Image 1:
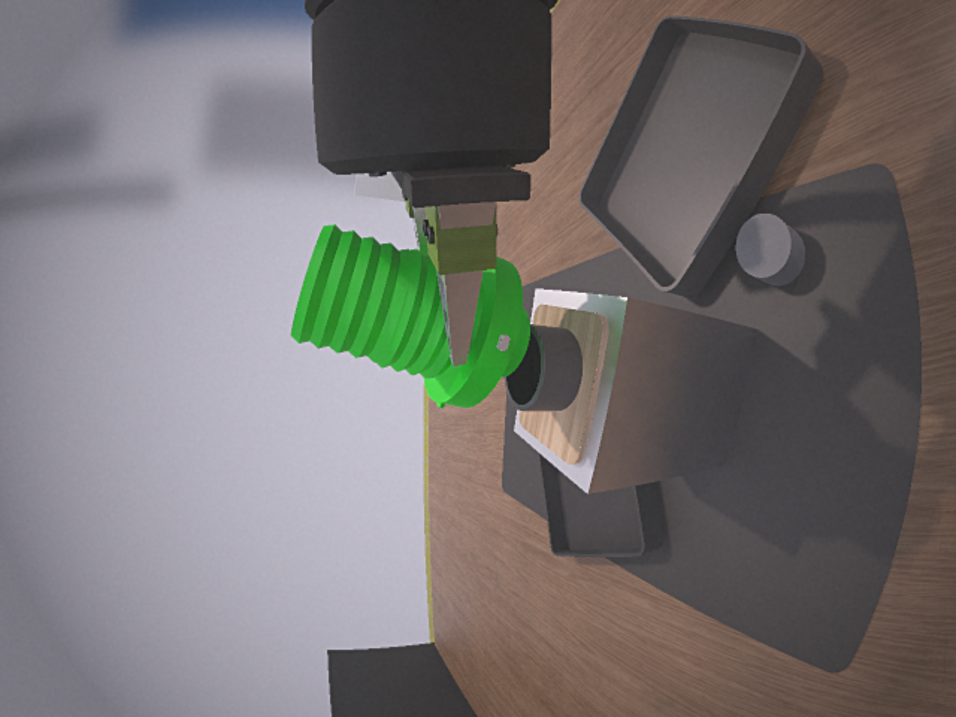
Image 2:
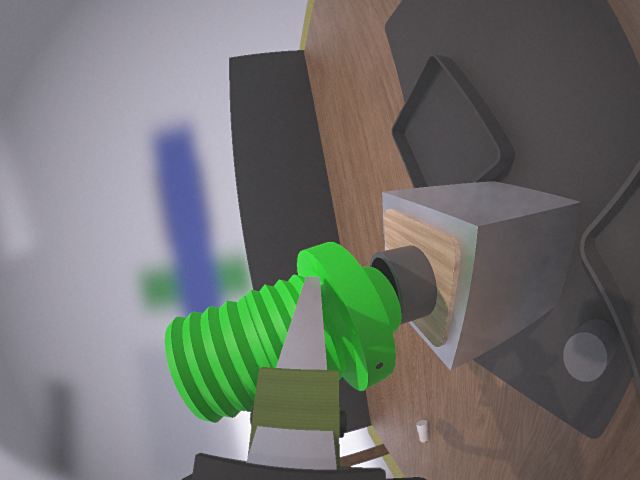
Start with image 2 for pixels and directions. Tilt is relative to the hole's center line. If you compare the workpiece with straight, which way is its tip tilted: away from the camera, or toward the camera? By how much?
Away from the camera, 7 degrees
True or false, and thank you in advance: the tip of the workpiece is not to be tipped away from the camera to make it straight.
True
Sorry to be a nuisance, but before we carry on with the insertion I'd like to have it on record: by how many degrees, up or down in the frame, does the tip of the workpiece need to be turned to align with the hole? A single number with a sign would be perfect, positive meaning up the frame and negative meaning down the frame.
-9°
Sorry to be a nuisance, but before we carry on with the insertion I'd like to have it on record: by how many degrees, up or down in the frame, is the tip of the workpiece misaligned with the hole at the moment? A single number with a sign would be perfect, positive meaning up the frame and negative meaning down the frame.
+9°
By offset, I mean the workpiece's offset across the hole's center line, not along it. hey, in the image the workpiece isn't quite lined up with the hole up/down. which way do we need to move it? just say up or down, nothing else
up
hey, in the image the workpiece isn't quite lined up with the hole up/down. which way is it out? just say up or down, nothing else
down
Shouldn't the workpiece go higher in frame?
Yes
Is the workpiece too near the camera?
Yes
